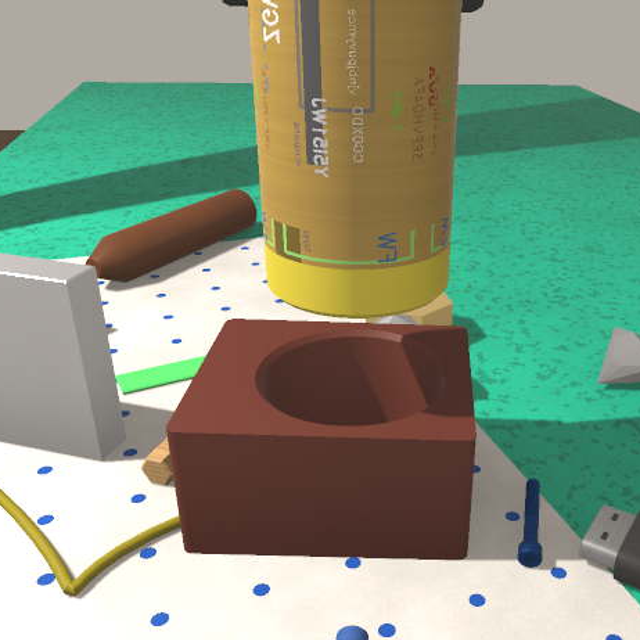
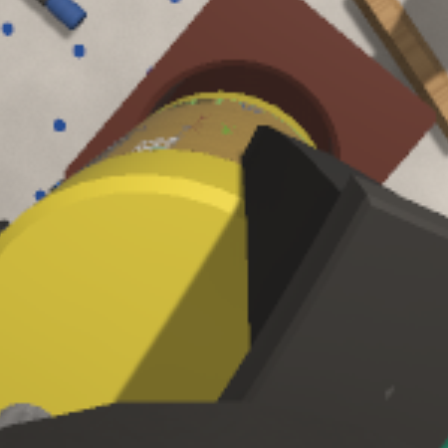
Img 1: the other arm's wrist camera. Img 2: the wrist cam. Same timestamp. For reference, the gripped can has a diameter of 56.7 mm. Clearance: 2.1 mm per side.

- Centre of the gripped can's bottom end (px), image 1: [359, 283]
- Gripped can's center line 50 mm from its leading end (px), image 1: [357, 121]
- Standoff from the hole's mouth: 32 mm

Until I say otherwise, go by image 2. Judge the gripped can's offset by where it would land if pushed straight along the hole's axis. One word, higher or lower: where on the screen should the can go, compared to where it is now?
higher
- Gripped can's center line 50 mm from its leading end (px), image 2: [197, 253]
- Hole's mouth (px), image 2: [233, 165]
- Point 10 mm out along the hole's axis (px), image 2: [230, 172]
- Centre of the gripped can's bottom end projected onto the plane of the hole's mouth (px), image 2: [231, 171]

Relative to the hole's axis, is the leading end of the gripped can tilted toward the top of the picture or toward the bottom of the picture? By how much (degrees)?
Up, 0.2°
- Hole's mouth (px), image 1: [354, 372]
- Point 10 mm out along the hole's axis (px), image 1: [353, 345]
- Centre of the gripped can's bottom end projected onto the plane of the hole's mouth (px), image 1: [359, 371]
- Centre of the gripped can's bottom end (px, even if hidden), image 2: [220, 196]
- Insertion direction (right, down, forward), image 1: [-0.04, 0.89, 0.46]
